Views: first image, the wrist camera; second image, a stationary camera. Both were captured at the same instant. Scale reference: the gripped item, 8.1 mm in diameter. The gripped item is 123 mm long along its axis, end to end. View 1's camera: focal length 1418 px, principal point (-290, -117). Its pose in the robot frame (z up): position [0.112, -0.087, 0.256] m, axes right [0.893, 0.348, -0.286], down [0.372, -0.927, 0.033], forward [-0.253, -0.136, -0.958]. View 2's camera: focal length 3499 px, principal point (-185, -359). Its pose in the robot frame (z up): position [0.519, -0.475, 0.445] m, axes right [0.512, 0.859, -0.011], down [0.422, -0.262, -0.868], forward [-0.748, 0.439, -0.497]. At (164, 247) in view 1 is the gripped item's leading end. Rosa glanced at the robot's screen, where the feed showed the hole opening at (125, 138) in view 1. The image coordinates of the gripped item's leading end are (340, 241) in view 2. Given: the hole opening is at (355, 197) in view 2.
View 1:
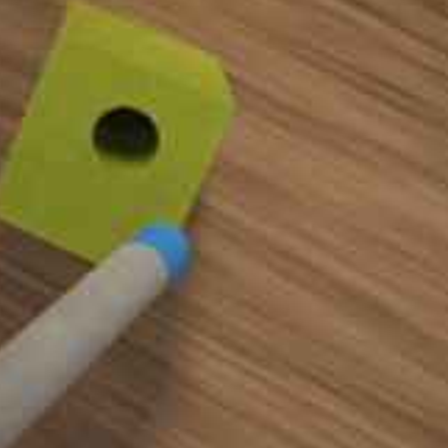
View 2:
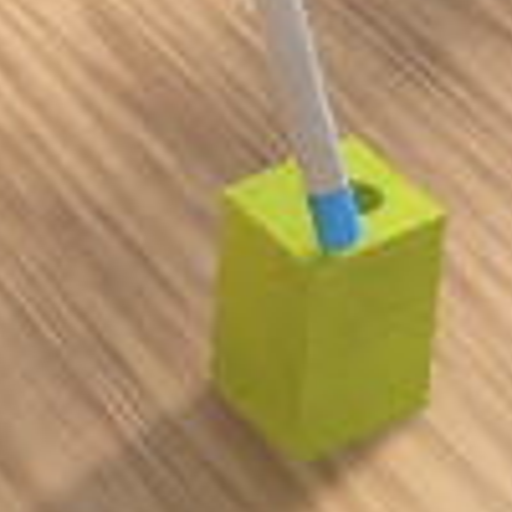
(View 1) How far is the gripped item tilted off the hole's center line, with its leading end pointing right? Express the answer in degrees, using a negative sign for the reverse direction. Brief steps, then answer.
Leading end at (164, 247)
50 mm back along its center line: (40, 362)
If it were straight, that would be at (173, 367)
The difference has a component of 134.2 px left
At about 8.8 px/mm, that's 134.2 / 8.8 = 15.2 mm
Its tail end leans asin(15.2 / 50) = 18° that way, so its leading end points right
Answer: 18
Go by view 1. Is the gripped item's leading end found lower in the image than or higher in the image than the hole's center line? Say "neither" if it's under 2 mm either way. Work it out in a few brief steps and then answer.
Leading end at (164, 247), hole at (125, 138)
Gap along the axis ≈ 2.6 mm
Pushed straight in, it lands at (164, 242)
Its miss has a component of 101.0 px down in the image
Scale that way ≈ 6.52 px/mm
Offset = 101.0 / 6.52 = 15.5 mm
Answer: Lower
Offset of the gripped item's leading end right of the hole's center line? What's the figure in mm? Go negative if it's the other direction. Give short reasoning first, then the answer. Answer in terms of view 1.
Leading end at (164, 247), hole at (125, 138)
Gap along the axis ≈ 2.6 mm
Pushed straight in, it lands at (164, 242)
Its miss has a component of 39.9 px right
Scale that way ≈ 6.89 px/mm
Offset = 39.9 / 6.89 = 5.8 mm
Answer: 5.8
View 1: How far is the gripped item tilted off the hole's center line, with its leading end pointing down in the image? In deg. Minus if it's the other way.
-2
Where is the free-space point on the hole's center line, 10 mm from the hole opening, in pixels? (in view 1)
(125, 152)
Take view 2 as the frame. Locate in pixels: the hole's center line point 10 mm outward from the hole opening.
(359, 154)
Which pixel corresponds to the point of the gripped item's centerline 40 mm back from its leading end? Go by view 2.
(290, 51)
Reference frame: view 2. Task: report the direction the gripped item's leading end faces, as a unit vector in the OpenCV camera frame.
[0.27, 0.90, 0.34]
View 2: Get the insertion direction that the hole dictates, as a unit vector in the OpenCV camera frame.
[0.01, 0.87, 0.50]
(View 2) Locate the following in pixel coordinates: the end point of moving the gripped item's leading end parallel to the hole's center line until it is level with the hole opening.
(340, 252)
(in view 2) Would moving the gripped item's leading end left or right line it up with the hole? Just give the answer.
Right
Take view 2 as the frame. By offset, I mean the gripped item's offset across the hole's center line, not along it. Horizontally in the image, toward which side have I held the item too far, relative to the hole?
The left.
